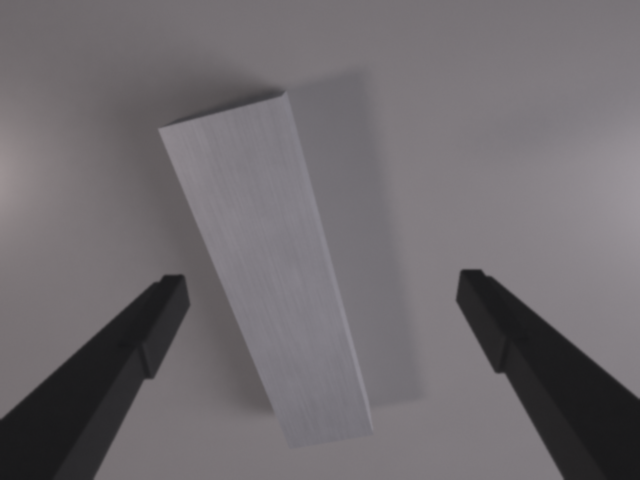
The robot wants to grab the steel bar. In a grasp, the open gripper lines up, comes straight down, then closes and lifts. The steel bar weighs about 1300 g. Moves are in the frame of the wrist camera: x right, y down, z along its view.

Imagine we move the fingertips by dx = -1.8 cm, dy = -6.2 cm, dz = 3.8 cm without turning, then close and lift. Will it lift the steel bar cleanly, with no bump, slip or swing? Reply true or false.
false
